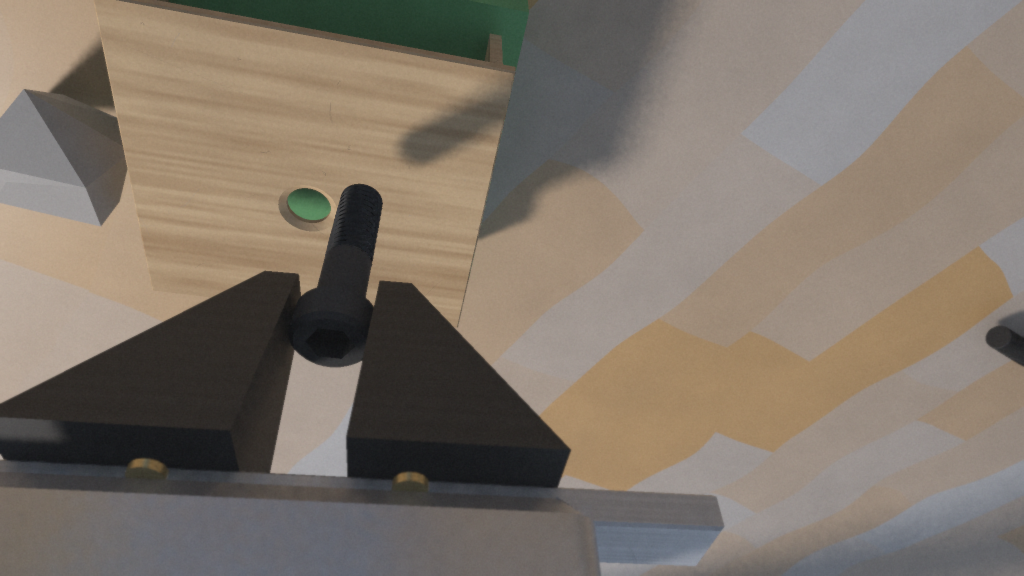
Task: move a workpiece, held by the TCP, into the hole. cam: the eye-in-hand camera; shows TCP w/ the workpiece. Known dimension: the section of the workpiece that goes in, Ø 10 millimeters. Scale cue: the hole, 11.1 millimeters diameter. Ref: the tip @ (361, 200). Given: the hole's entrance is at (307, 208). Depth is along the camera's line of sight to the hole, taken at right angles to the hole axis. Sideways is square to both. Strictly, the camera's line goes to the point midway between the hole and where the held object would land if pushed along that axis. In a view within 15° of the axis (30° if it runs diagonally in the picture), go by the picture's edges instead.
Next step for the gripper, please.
Move the workpiece 11.7 mm left and 15.5 mm away from the camera. Then guide it straight in.
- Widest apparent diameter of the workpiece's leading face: 42 px
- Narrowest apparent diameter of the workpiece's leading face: 33 px
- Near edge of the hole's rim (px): (311, 192)
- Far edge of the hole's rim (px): (304, 225)
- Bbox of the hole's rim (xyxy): [285, 191, 330, 226]
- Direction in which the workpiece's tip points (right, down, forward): [-0.03, -0.69, 0.73]
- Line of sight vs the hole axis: 39 deg
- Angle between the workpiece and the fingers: 0 deg
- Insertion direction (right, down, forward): [-0.03, -0.69, 0.73]
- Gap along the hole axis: 10.6 mm
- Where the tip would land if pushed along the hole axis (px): (367, 174)
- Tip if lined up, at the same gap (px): (299, 235)
